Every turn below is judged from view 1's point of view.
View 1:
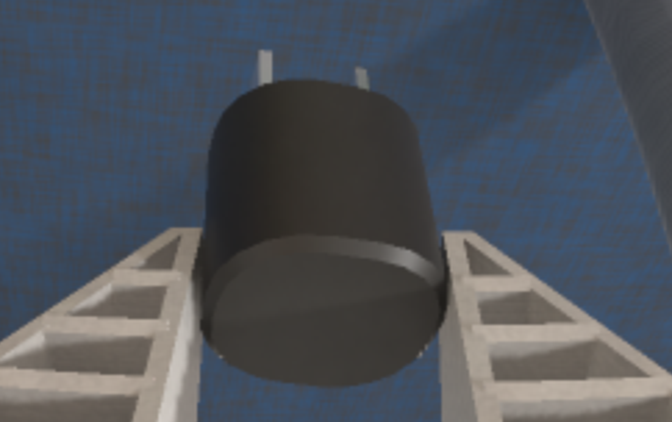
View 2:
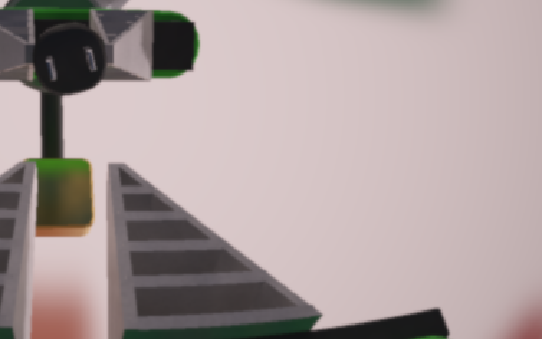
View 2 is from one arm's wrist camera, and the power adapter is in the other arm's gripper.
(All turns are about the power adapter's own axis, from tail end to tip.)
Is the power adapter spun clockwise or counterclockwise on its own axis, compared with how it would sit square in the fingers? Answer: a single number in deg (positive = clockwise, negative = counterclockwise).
+14
